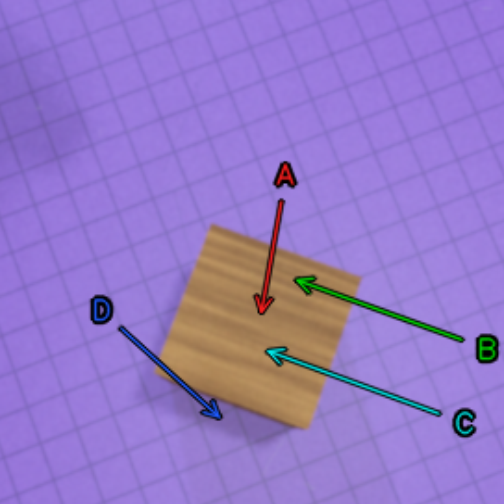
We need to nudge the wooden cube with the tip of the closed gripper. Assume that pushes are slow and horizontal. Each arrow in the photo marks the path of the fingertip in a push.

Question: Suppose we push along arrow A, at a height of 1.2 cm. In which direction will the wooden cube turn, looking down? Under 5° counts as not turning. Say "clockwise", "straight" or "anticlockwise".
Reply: straight
